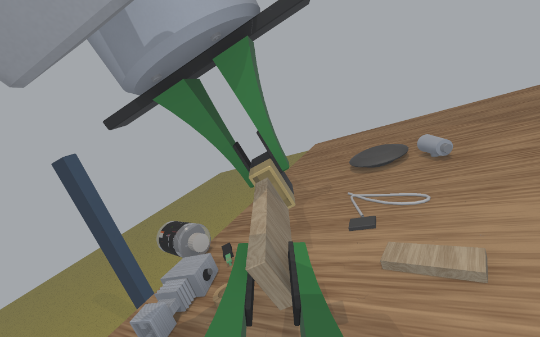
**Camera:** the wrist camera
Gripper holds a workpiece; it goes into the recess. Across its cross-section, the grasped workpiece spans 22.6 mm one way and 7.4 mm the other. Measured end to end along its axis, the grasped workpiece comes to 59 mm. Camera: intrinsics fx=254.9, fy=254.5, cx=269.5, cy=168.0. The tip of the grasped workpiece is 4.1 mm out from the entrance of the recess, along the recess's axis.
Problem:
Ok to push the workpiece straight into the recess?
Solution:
Yes. It's lined up and straight, so guide it straight in.
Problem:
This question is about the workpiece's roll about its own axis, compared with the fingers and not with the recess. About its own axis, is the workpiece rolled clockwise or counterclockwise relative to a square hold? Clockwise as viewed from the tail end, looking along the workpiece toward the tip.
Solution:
Counterclockwise
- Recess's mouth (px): (272, 191)
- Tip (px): (272, 196)
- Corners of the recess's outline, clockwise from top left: (252, 178), (269, 169), (292, 204), (275, 212)
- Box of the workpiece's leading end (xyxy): [255, 177, 288, 213]
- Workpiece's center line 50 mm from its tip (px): (272, 267)
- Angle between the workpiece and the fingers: 1°
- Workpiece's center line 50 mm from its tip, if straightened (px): (272, 267)
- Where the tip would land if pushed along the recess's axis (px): (272, 192)
